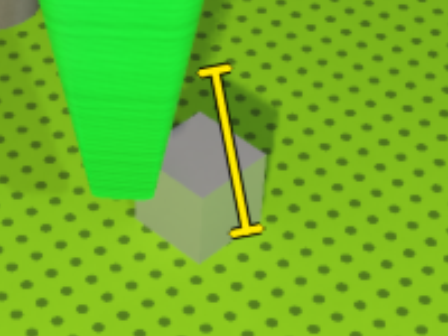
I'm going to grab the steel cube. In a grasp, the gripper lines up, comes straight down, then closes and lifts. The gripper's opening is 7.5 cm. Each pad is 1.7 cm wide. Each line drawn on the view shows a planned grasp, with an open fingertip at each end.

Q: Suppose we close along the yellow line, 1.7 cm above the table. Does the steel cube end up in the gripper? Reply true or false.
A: false
